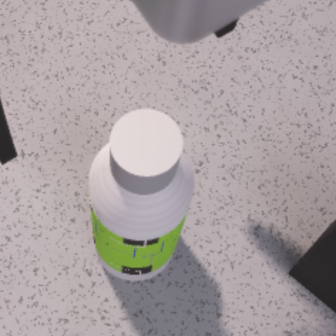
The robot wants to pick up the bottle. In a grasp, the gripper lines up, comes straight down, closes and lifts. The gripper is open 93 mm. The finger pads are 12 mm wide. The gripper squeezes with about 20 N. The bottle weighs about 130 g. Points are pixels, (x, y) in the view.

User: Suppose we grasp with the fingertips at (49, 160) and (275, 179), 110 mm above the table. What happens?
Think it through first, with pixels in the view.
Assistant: Way in: clear.
The fingers overlap it by 20 mm from their tips.
Width at the pads: 29 mm
Once gripped, the pads press on it head-on.
Weight: about 130 g
Center of mass: (138, 208), 2 mm horizontally from the middle of where it's gripped
The pads can hold that.
Answer: It's held firmly, and lifts cleanly.
